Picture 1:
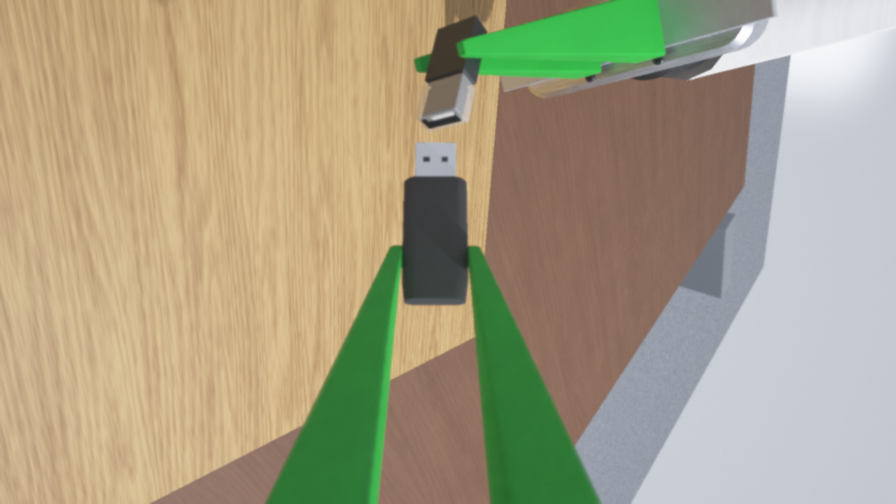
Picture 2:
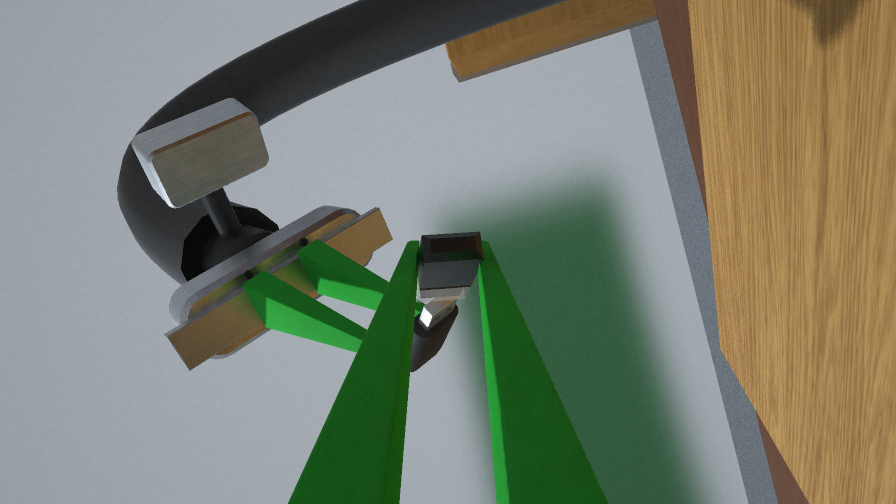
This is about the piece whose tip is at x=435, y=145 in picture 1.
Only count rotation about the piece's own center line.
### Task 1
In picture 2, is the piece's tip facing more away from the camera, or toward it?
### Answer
Toward
